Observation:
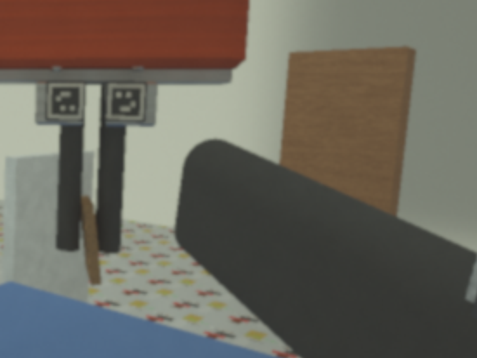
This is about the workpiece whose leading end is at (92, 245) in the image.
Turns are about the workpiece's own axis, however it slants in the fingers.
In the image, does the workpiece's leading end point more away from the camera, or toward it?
Toward
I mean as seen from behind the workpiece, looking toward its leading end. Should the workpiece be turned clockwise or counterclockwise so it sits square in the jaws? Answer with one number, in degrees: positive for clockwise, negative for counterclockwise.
-8
